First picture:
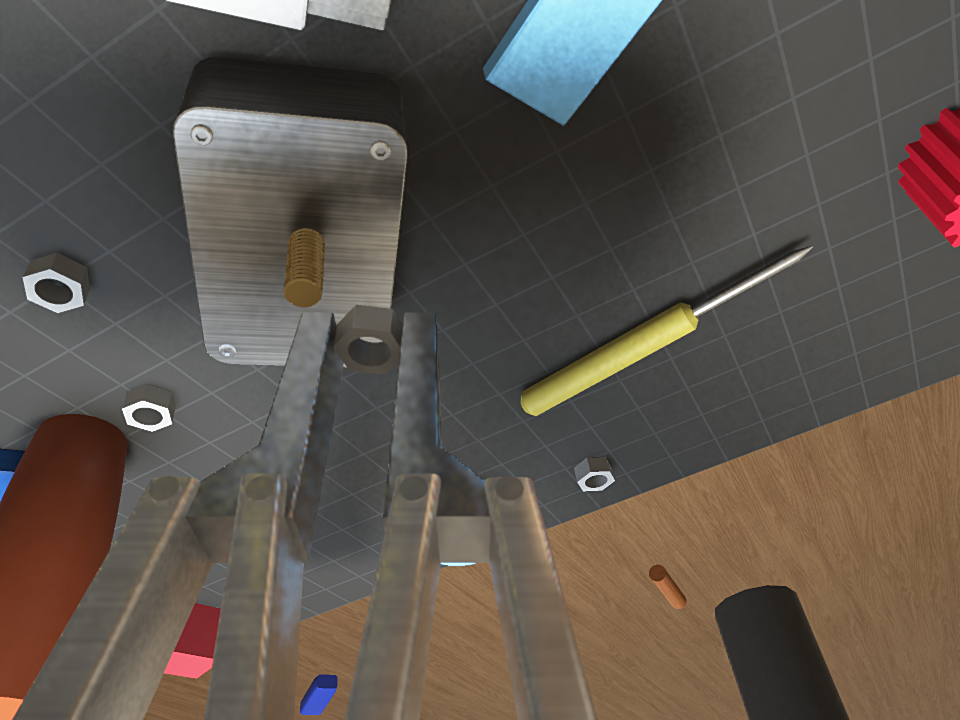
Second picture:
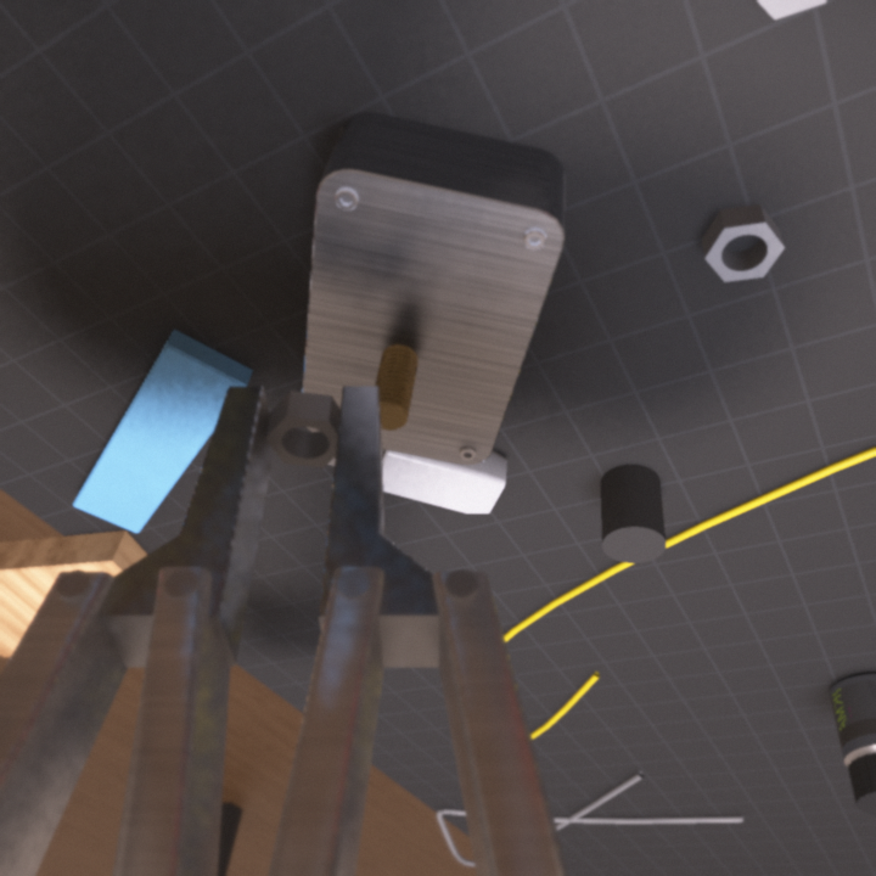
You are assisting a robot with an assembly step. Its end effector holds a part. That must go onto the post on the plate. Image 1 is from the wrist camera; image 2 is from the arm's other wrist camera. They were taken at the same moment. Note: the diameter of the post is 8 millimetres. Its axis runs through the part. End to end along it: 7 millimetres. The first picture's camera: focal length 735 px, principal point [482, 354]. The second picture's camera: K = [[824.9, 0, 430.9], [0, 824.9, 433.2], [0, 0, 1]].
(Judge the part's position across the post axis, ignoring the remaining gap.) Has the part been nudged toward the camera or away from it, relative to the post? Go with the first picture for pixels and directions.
Away from it
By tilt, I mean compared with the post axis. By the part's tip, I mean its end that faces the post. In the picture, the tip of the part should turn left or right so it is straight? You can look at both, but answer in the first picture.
left
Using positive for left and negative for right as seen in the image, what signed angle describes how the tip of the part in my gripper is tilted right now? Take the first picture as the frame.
-6°
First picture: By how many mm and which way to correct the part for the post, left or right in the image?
14.4 mm left
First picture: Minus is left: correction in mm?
-14.4 mm
